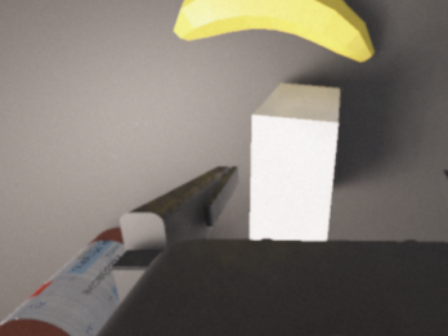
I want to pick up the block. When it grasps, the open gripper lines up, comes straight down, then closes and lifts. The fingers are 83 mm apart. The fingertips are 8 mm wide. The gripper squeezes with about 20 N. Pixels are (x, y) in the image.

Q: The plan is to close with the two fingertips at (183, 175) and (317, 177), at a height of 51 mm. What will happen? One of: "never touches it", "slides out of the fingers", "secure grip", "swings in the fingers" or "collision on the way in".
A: collision on the way in
